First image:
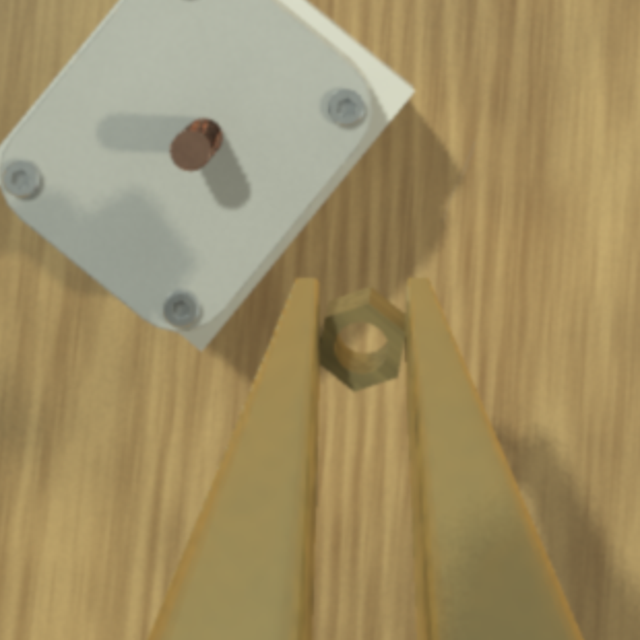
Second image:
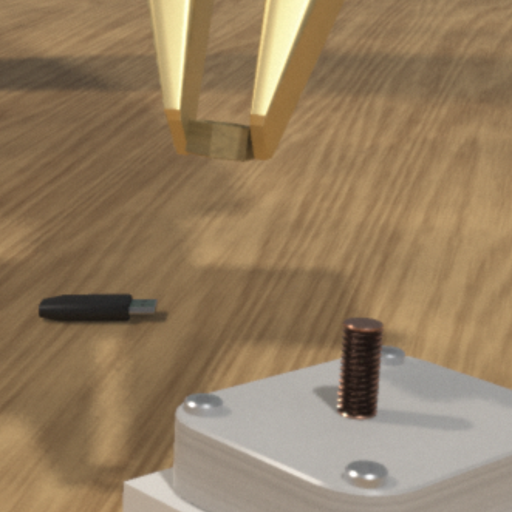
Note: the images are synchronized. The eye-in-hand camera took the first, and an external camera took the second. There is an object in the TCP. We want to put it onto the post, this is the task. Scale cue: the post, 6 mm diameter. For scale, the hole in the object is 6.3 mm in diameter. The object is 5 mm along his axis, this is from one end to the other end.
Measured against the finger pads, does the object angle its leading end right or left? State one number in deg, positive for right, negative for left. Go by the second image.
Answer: -4

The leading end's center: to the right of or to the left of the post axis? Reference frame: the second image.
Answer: Left

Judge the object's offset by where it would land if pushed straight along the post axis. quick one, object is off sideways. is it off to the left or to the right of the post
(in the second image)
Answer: to the left

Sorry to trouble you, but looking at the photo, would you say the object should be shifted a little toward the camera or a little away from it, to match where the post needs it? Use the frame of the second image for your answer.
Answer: toward

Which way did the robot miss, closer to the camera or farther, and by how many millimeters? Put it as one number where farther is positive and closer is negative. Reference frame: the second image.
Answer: +21 mm

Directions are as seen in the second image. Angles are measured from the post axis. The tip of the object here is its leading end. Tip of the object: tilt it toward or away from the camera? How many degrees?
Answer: Away, 6°

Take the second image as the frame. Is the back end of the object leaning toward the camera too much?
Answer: No

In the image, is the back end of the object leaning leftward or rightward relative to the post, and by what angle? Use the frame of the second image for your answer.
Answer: Rightward, 5°
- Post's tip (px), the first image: (189, 151)
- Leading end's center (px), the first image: (364, 328)
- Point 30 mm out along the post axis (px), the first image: (145, 195)
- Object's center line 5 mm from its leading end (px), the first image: (361, 347)
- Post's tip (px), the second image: (363, 322)
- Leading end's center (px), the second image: (219, 156)
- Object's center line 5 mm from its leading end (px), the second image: (224, 124)
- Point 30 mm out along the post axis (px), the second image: (378, 114)
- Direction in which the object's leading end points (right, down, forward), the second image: [-0.13, 0.98, 0.16]
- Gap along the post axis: 19 mm
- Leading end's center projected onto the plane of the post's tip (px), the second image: (214, 277)
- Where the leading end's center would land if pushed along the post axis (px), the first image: (363, 282)

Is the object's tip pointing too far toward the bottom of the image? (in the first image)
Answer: No

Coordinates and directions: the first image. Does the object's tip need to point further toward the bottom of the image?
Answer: Yes
